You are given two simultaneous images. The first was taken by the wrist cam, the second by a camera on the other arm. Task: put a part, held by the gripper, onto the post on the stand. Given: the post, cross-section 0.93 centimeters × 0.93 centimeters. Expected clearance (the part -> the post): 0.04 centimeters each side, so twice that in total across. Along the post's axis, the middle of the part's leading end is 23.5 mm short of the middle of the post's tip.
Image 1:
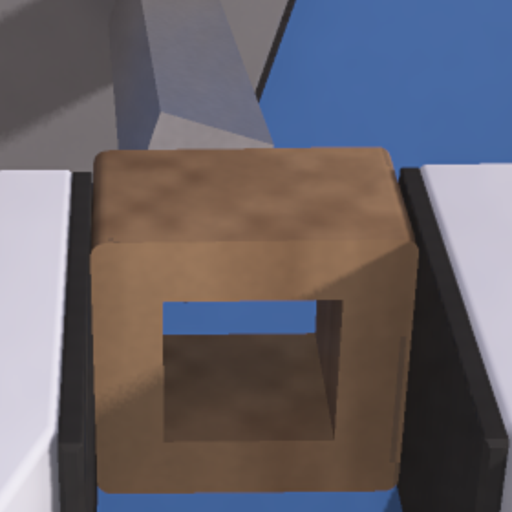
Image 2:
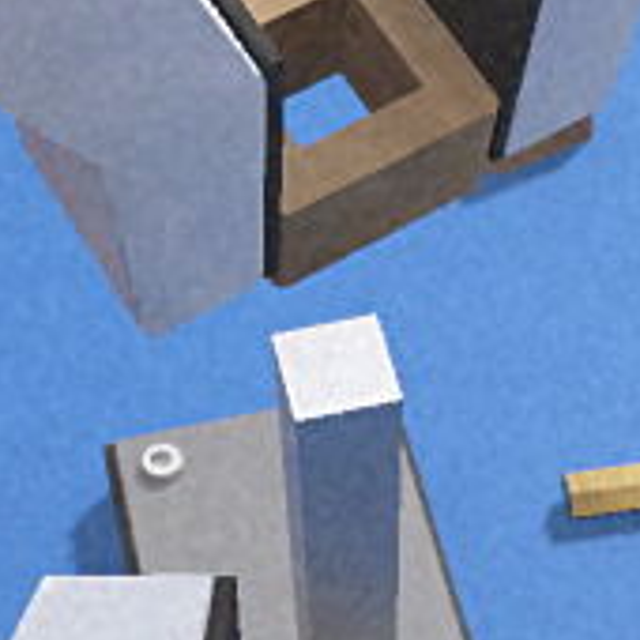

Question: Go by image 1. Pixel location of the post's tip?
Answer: (198, 182)

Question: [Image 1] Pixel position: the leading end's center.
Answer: (238, 269)

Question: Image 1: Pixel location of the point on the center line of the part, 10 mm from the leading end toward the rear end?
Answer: (250, 367)

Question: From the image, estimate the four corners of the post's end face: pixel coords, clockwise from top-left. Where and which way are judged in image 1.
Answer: (160, 111), (274, 145), (235, 250), (124, 219)

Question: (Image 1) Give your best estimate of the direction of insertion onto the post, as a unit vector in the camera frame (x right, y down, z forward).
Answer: [-0.02, -0.31, 0.95]

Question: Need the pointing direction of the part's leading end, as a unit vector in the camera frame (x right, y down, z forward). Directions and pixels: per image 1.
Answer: [0.01, -0.48, 0.88]

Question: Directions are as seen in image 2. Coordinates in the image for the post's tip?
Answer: (336, 366)

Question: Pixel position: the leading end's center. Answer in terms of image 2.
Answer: (318, 149)

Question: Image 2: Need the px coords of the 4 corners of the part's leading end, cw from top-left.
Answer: (153, 111), (356, 14), (484, 187), (277, 294)

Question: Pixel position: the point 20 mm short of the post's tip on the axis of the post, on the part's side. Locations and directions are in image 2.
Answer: (331, 209)

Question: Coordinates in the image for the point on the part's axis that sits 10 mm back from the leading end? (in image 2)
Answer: (324, 68)

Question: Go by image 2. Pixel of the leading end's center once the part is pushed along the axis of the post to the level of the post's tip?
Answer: (326, 340)

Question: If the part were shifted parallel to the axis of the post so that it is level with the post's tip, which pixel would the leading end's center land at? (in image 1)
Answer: (208, 147)

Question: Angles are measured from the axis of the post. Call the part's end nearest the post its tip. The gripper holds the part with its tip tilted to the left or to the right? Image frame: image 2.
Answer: The tip is tilted to the left.

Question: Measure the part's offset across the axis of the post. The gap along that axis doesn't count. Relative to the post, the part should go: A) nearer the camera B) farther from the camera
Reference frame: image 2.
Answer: A

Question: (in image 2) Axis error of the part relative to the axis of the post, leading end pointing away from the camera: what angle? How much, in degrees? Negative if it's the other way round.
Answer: +10.1

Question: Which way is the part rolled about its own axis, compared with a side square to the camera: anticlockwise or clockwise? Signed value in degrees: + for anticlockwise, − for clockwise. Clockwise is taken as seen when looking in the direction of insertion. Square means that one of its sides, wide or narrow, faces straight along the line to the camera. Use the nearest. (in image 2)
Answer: +35.3

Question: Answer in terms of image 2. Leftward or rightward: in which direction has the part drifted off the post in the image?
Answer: Leftward

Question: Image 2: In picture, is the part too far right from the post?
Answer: No

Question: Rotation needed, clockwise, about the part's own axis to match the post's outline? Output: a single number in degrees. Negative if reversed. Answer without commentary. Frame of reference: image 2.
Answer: +18.7

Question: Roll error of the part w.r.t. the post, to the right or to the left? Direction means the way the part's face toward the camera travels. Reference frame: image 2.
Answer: Right

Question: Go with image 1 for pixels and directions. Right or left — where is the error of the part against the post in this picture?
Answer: Right

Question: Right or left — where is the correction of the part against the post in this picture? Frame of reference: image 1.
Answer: Left
